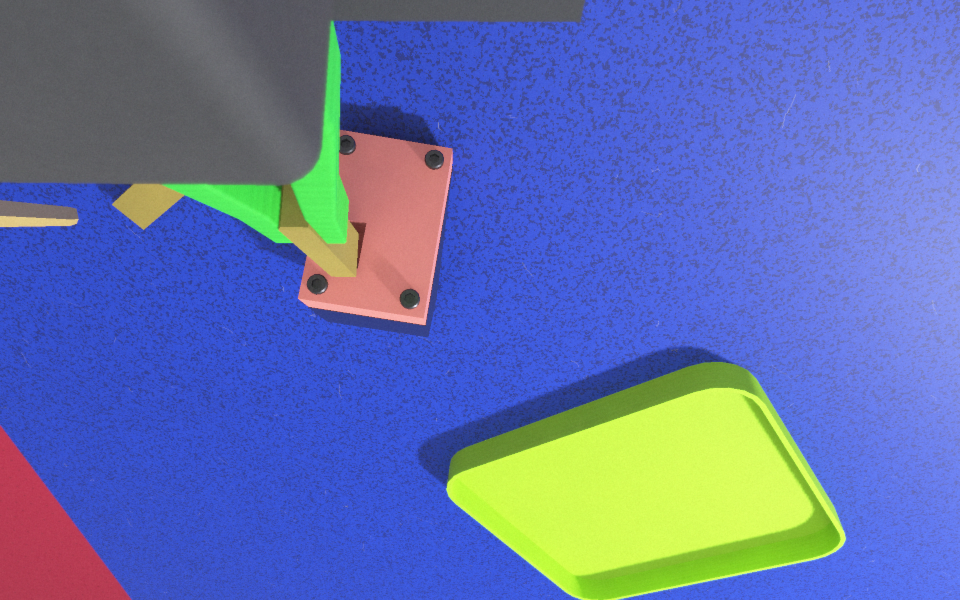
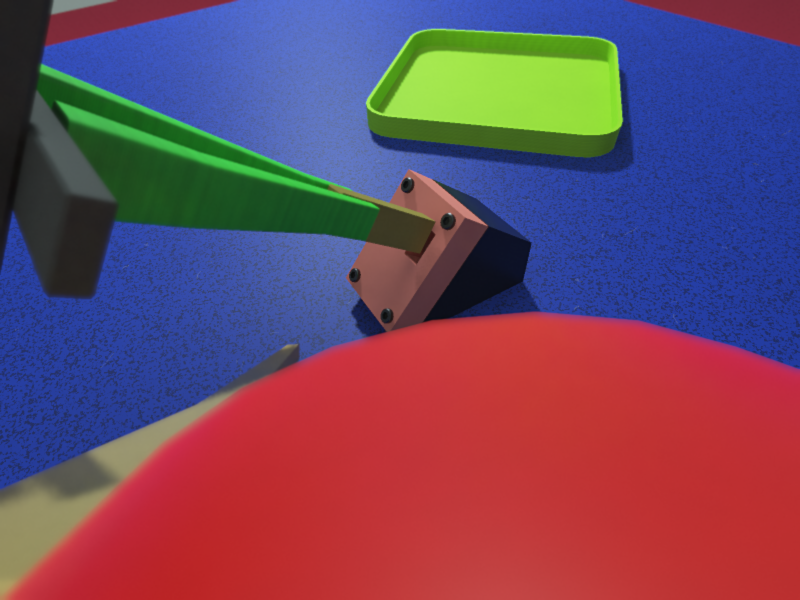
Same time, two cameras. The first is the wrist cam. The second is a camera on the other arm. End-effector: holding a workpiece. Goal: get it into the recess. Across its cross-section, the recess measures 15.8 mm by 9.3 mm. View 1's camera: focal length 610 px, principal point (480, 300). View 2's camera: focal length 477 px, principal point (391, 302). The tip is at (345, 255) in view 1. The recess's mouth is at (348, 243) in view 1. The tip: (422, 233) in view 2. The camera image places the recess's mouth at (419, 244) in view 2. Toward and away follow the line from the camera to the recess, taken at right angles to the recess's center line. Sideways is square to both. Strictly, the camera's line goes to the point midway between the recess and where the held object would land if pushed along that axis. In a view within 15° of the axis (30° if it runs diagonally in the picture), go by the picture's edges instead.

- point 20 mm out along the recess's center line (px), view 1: (337, 225)
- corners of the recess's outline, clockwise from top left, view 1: (338, 218), (366, 223), (357, 268), (329, 264)
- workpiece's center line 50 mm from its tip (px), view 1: (298, 203)
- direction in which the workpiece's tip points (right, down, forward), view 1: [0.02, 0.19, 0.98]
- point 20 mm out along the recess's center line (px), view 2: (385, 234)
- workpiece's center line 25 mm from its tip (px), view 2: (381, 222)
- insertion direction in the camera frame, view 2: [0.70, 0.10, 0.71]
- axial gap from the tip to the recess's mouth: 1.7 mm
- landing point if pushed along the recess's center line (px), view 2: (425, 234)
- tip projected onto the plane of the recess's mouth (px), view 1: (346, 256)

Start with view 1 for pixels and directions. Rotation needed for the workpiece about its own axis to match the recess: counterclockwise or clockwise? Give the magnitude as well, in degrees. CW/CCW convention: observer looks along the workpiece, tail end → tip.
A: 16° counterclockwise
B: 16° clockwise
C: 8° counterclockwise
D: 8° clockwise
D

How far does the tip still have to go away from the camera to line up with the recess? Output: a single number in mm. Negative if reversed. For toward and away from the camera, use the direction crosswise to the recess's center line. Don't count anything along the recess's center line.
3.7

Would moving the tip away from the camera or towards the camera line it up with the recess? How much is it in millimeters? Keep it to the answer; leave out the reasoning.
away, 3.7 mm

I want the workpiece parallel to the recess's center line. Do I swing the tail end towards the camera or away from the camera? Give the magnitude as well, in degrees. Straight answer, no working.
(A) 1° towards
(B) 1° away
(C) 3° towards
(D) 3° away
C

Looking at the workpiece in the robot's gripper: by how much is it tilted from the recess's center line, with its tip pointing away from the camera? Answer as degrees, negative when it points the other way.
-3

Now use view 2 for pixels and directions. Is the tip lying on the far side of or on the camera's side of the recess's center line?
camera's side

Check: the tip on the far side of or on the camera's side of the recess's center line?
camera's side
